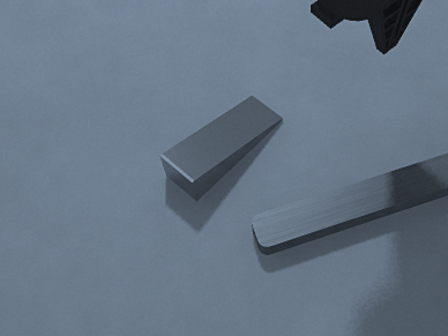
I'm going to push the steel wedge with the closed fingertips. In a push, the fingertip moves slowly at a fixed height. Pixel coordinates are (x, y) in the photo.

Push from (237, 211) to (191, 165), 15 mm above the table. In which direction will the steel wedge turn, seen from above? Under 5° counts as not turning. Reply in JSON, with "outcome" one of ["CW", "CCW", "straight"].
{"outcome": "CW"}
